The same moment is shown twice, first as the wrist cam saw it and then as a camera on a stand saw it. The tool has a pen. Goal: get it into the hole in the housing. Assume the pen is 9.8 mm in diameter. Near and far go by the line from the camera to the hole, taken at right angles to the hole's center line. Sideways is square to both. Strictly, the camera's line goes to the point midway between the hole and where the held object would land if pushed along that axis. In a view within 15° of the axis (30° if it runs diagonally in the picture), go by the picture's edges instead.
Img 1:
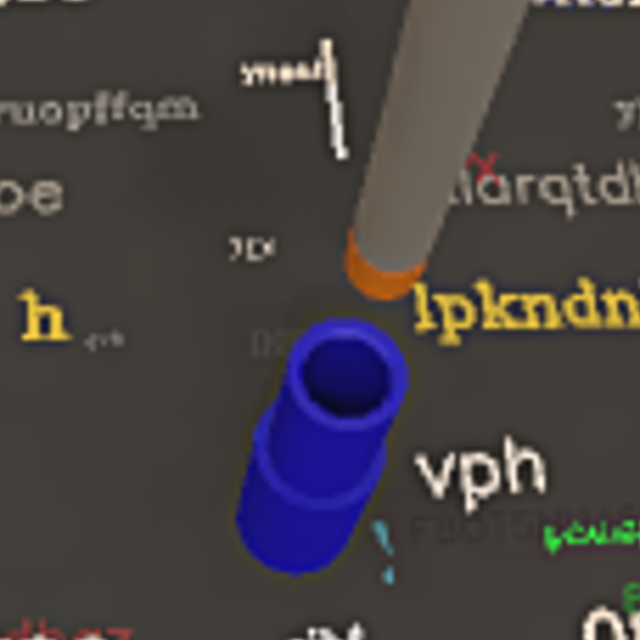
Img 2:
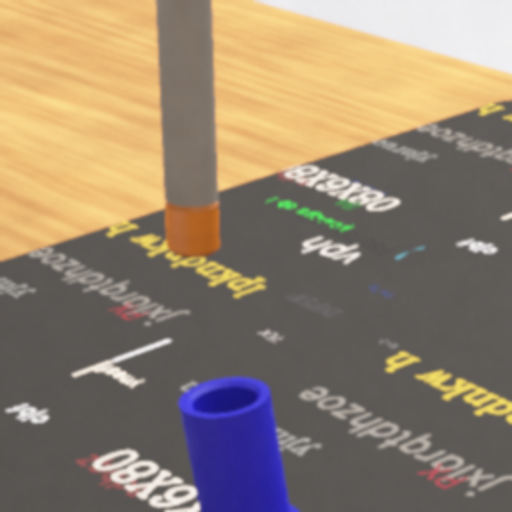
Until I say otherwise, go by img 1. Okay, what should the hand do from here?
Swing the pen's back end 8° away from the camera, pivoting on its leading end. Then push it straight in.
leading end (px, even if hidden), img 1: (382,265)
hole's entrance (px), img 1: (347,373)
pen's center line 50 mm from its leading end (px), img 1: (445,74)
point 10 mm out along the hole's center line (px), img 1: (358,344)
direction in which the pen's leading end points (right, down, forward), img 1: [0.00, 0.28, 0.96]
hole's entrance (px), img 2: (224,397)
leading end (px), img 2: (193,250)
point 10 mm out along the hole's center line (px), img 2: (216,351)
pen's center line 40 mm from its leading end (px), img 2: (185,41)
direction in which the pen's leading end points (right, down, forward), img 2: [-0.09, 0.88, 0.47]
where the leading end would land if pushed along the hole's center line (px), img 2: (220,398)
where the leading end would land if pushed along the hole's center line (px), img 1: (346,367)
